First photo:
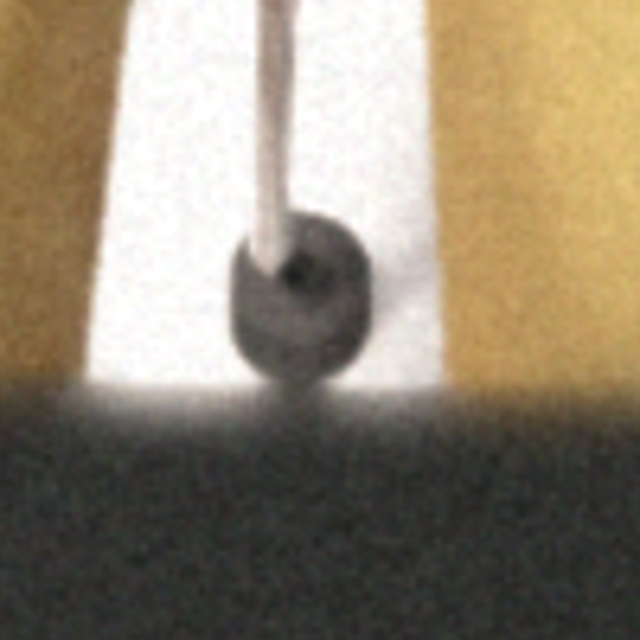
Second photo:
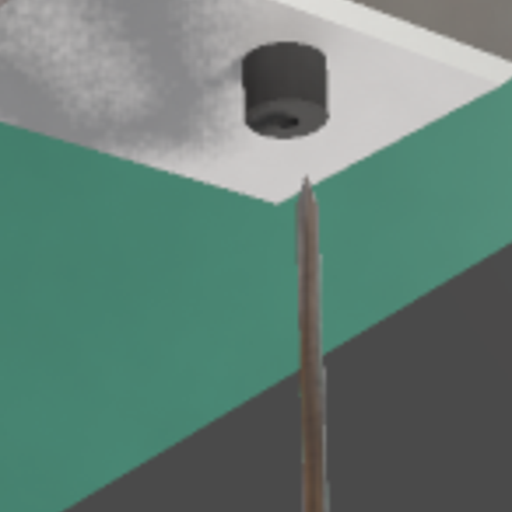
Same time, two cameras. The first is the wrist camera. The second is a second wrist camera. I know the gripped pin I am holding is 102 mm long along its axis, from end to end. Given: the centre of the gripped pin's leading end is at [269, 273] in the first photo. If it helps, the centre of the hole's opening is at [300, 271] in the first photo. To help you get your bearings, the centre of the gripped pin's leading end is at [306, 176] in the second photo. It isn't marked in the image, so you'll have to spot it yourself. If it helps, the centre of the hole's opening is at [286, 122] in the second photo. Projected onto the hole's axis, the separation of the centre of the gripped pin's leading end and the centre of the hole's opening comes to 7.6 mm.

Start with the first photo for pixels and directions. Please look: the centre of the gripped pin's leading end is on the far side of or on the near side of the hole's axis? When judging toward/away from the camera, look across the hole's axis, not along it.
near side
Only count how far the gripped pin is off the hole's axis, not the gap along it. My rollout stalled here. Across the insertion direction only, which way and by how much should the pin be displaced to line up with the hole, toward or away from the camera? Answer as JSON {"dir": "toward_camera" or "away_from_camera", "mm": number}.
{"dir": "away_from_camera", "mm": 4}
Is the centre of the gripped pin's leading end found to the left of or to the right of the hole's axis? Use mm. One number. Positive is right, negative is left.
-2
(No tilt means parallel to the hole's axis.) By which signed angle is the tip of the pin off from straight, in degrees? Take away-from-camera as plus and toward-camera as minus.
+2.3°
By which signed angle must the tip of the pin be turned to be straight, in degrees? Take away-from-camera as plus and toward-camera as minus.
-2.3°
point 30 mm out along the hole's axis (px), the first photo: [307, 2]
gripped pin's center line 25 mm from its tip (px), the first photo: [275, 62]
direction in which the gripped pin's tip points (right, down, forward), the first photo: [-0.04, 0.58, 0.81]
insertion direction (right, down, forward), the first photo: [-0.03, 0.62, 0.79]
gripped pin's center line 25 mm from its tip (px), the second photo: [313, 428]
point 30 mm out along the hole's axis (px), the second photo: [296, 418]
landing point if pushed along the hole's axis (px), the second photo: [303, 103]
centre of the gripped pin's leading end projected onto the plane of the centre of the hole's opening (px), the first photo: [268, 335]
